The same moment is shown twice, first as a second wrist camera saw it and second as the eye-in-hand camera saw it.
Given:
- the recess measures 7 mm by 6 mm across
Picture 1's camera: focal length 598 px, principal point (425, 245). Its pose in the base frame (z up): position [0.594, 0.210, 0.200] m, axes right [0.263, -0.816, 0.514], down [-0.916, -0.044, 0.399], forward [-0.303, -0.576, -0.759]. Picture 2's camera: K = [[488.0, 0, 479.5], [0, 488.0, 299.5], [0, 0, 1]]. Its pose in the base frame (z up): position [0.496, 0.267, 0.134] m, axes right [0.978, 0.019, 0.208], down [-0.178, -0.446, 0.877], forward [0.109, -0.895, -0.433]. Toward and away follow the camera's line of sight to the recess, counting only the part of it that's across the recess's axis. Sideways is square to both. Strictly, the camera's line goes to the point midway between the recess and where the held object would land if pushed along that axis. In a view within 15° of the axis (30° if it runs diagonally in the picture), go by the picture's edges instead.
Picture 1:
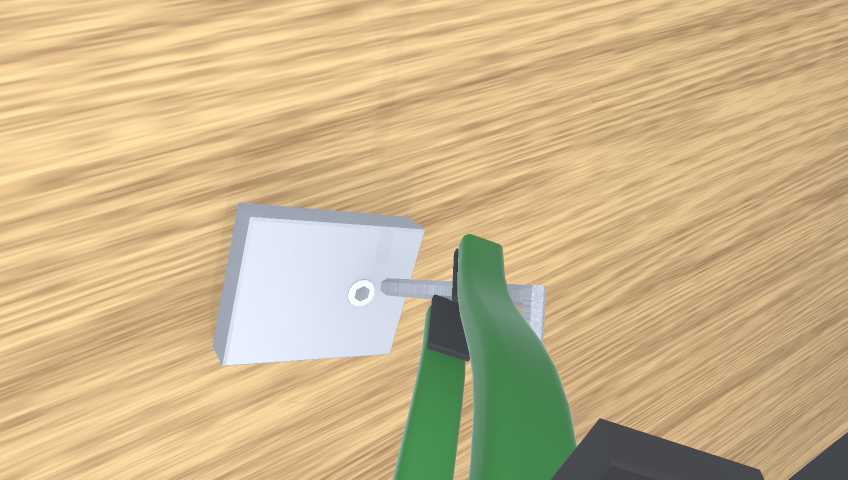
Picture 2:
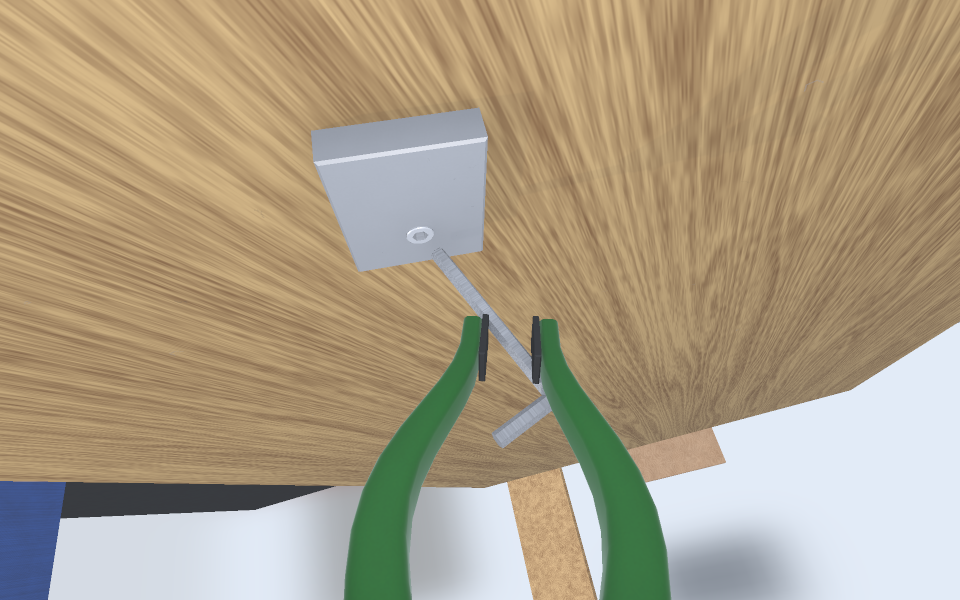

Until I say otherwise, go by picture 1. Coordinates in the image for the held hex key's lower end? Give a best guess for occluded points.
(386, 286)

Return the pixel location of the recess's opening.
(362, 293)

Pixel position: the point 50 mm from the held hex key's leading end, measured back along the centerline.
(469, 292)

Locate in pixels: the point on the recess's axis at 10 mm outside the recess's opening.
(373, 305)

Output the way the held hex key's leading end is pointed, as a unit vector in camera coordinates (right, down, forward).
[-0.59, 0.02, 0.81]

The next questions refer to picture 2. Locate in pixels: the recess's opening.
(420, 236)

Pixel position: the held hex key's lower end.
(436, 252)

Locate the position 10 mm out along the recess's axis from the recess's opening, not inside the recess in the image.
(424, 256)

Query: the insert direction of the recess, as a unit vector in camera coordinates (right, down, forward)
[-0.21, -0.88, 0.43]

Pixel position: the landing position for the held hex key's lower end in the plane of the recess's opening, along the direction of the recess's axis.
(434, 242)

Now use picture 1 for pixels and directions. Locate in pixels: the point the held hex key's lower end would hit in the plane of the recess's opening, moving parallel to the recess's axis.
(380, 281)

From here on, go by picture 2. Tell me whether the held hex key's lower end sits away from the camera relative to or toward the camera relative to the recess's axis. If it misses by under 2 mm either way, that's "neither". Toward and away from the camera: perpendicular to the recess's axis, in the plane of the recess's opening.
away

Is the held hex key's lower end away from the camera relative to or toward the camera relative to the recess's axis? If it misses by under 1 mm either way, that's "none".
away

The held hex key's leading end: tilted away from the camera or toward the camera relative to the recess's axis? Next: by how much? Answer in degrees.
toward, 2°

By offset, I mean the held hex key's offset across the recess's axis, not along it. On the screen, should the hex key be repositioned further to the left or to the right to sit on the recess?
It should be repositioned further to the left.

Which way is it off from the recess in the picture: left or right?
Right

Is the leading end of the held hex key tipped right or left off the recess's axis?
left

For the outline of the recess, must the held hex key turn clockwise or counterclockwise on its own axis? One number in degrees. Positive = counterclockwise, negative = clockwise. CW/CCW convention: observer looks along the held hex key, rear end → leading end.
4

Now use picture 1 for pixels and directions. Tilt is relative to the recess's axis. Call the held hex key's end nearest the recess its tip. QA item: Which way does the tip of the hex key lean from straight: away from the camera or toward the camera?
The tip leans 15° away from the camera.

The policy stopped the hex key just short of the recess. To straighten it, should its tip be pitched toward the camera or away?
Its tip should be pitched toward the camera.
